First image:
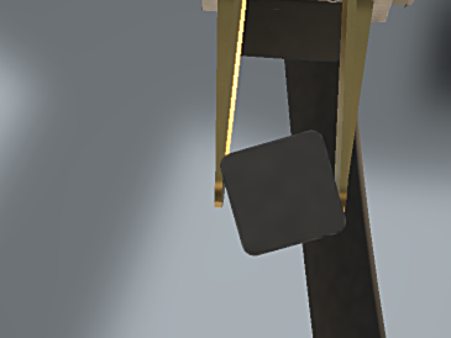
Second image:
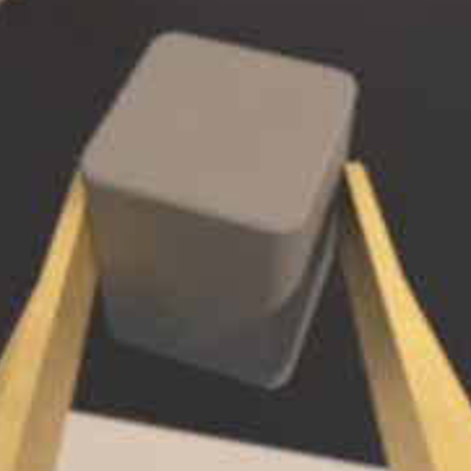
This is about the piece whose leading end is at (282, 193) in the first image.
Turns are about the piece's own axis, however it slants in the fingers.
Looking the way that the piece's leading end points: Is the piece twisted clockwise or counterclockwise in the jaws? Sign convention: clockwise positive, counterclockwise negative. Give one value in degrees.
+20.5
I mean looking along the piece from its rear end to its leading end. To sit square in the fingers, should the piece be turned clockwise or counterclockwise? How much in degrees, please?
20.5 degrees counterclockwise
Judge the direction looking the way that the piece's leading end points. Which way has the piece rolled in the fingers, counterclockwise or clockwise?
Clockwise
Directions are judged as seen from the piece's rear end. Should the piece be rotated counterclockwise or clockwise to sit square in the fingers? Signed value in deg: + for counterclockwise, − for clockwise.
+20.5
